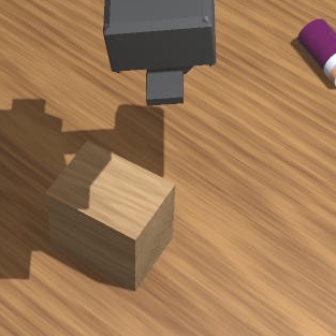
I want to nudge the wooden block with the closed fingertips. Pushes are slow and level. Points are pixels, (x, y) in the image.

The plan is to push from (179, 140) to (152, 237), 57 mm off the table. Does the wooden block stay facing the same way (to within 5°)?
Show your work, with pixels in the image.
In the image, it goes mostly down.
The center of mass is at (111, 216). Projected to the push's height, it's at (110, 194).
The push's line passes right of the center of mass.
Pushing down, right of the center of mass, turns it clockwise.
Answer: No.
